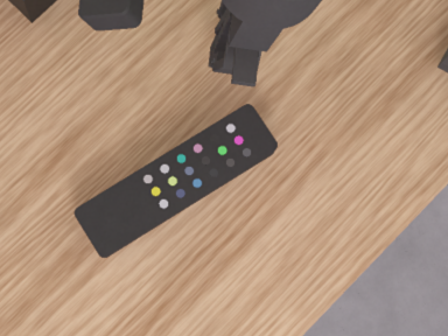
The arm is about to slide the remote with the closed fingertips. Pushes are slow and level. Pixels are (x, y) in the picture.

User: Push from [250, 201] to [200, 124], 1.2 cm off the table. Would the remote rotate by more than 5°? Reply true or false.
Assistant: true
